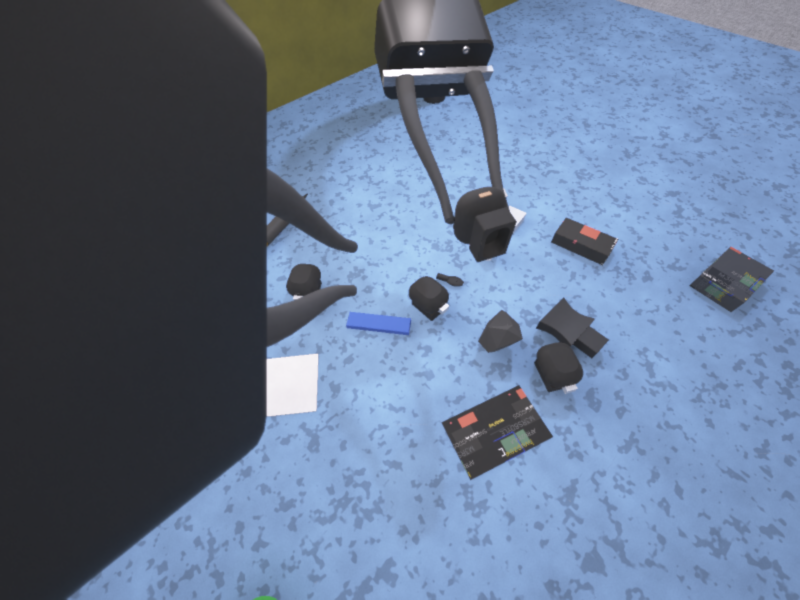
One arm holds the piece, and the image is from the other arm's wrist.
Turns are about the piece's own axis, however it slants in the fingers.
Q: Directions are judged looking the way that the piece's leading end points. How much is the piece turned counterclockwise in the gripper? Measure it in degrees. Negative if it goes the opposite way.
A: -6

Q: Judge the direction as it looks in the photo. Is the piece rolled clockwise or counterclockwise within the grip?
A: counterclockwise
